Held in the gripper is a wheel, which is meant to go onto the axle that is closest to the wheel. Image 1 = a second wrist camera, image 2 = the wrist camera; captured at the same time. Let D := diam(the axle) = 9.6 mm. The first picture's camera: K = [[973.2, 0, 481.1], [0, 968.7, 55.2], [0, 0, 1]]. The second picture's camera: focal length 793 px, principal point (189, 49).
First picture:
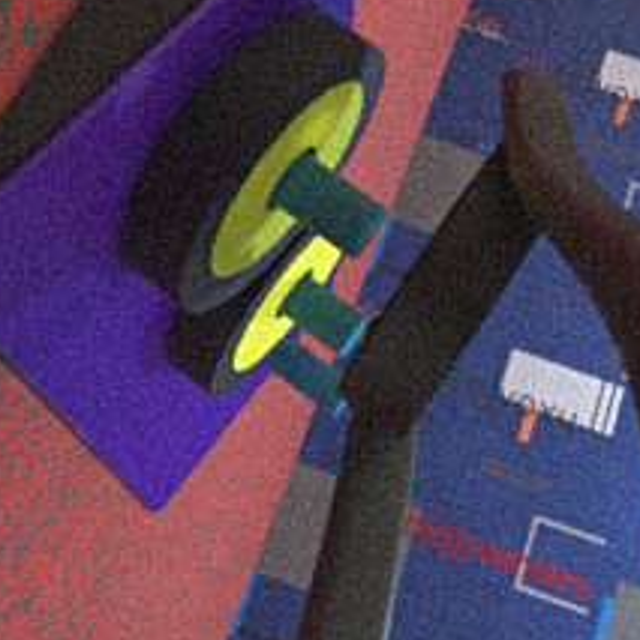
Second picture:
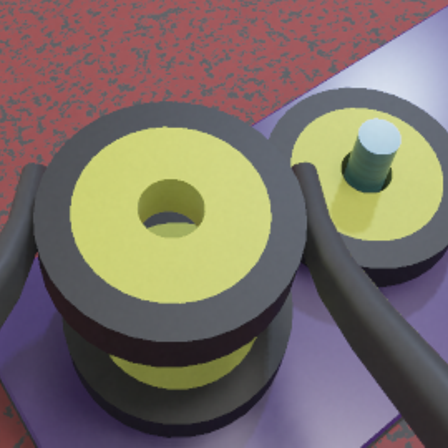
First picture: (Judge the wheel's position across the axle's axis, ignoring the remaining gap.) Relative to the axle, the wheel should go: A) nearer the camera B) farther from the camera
A
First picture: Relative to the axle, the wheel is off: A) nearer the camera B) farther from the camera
B
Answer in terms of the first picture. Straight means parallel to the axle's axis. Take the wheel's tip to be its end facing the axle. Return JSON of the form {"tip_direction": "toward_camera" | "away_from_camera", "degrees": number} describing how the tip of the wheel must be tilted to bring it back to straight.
{"tip_direction": "away_from_camera", "degrees": 4}
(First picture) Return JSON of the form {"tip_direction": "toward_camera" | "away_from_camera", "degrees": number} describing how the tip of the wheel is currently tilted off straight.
{"tip_direction": "toward_camera", "degrees": 4}
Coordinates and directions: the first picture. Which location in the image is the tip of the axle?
(370, 234)
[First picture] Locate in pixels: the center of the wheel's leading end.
(430, 252)
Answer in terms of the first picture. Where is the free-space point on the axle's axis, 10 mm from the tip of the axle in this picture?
(422, 271)
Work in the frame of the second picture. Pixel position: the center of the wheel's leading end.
(168, 239)
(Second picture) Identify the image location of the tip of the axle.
(178, 271)
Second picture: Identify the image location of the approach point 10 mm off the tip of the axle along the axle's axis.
(178, 250)
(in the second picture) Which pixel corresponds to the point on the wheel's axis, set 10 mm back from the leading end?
(171, 212)
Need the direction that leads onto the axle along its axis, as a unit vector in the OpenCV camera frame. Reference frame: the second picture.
[-0.02, 0.62, 0.78]
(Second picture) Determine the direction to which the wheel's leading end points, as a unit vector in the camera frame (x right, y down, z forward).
[-0.06, 0.67, 0.74]
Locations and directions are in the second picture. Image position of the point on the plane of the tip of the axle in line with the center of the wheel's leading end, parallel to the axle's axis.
(168, 259)
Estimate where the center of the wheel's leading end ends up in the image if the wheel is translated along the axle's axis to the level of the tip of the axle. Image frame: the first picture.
(382, 218)
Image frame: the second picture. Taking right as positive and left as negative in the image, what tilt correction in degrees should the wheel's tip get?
2°
